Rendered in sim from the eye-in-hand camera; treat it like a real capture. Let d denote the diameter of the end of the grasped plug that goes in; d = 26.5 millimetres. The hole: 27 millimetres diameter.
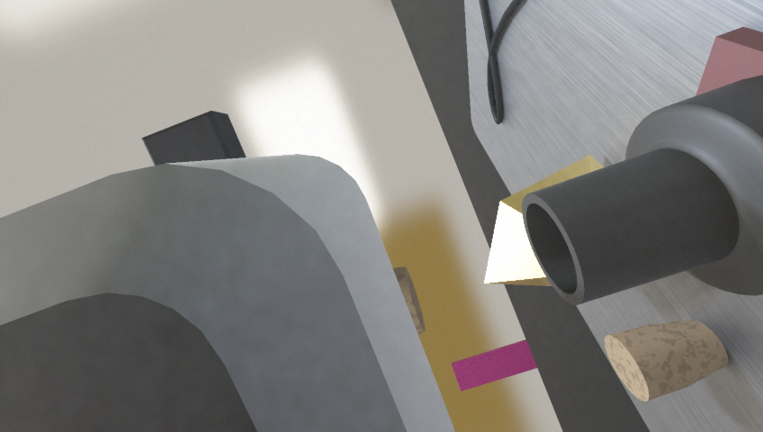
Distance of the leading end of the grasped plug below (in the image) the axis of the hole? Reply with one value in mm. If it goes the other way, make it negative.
2
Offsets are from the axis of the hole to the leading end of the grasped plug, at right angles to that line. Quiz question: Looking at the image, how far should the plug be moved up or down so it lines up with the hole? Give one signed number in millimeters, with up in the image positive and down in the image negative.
+2 mm
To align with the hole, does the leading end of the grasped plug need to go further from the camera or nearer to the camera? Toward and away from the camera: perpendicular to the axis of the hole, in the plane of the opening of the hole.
nearer
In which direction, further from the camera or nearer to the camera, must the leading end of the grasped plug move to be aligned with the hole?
nearer
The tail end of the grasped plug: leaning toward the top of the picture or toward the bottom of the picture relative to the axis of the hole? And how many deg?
up, 2°
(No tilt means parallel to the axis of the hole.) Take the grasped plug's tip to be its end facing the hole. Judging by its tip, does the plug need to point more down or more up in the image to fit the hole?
up
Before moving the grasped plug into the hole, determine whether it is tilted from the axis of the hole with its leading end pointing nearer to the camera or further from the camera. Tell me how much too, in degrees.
nearer, 1°
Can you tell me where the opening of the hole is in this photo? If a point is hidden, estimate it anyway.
(549, 247)
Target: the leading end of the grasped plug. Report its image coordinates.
(414, 298)
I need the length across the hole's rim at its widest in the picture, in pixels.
100 px
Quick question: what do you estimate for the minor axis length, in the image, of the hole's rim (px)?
31 px
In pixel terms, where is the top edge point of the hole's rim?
(529, 204)
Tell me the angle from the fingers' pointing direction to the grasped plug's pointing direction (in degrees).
93°
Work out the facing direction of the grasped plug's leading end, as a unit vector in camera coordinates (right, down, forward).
[0.94, -0.31, -0.10]
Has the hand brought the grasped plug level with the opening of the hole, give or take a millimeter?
no
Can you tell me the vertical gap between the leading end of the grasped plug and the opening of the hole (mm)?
41 mm
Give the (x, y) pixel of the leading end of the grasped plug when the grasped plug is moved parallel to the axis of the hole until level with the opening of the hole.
(544, 255)
